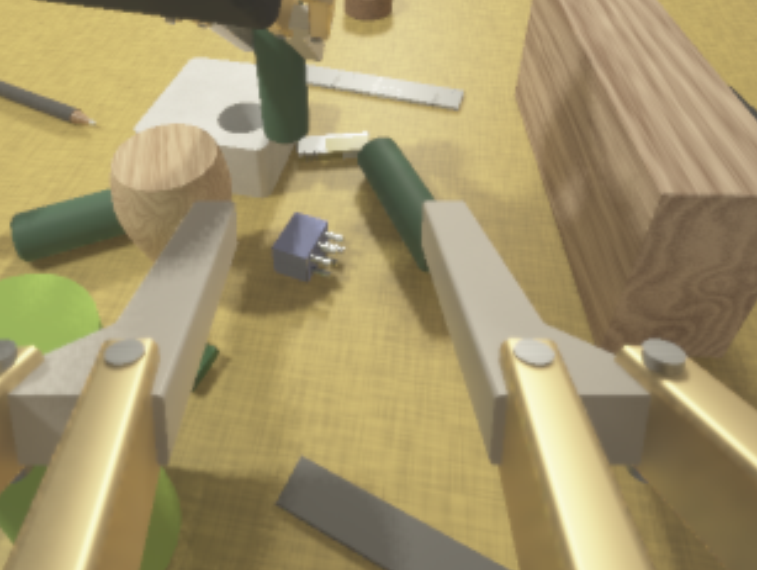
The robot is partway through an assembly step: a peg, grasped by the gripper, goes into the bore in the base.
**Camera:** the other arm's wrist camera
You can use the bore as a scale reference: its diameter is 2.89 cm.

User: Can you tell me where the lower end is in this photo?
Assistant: [286, 131]
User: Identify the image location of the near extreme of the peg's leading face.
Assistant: [288, 143]
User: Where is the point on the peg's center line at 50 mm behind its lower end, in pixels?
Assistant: [279, 49]
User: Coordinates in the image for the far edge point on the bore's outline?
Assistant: [242, 102]
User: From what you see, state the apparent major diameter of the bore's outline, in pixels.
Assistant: 53 px
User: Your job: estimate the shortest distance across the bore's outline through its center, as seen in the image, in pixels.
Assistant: 31 px
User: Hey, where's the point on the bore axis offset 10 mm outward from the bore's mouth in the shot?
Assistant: [241, 102]
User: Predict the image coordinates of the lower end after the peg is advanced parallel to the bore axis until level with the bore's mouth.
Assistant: [287, 135]
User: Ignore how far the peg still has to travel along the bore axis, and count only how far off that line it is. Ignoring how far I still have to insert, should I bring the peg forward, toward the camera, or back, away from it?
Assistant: I should bring it back.
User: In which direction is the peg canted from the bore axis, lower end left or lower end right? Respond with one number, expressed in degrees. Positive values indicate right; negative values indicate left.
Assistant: 0
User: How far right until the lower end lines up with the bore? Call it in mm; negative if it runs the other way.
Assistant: -22.2
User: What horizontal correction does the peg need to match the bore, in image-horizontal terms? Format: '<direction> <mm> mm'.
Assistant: left 22.2 mm
